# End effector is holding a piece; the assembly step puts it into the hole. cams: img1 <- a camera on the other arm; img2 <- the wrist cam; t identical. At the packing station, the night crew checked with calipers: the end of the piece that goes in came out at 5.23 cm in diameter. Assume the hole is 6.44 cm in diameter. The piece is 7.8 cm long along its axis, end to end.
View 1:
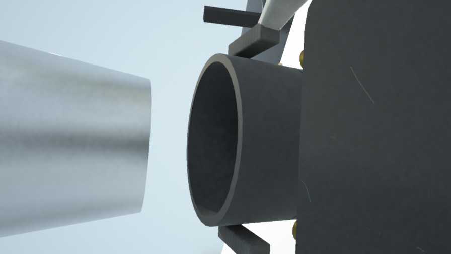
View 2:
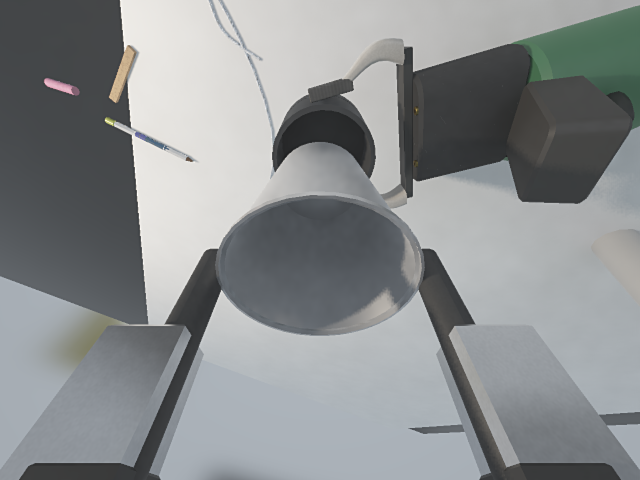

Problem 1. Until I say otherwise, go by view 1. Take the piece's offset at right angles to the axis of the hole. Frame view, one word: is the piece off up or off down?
down

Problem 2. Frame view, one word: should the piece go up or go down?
up

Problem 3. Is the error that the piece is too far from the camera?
Yes

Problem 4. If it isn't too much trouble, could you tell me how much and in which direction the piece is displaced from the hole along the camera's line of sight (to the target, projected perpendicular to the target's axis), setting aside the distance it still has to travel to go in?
3.7 mm away from the camera

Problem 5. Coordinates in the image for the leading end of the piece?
(143, 144)

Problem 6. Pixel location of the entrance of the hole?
(206, 138)

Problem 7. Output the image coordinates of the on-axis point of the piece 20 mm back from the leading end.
(87, 141)

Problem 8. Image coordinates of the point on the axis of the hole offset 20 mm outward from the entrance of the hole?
(158, 135)

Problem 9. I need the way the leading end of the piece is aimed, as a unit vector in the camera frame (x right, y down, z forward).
[0.93, 0.07, 0.37]

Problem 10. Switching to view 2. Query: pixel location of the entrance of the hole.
(323, 162)

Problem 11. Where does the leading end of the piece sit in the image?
(319, 185)

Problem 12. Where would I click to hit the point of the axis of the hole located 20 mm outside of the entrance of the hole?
(324, 174)

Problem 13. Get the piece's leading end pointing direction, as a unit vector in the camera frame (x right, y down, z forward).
[0.00, -0.64, 0.77]

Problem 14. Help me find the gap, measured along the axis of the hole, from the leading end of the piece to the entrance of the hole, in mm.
25.1

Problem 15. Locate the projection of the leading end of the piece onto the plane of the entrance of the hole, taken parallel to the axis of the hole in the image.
(319, 168)

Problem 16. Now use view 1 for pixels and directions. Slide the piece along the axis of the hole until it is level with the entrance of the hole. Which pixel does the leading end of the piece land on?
(203, 146)
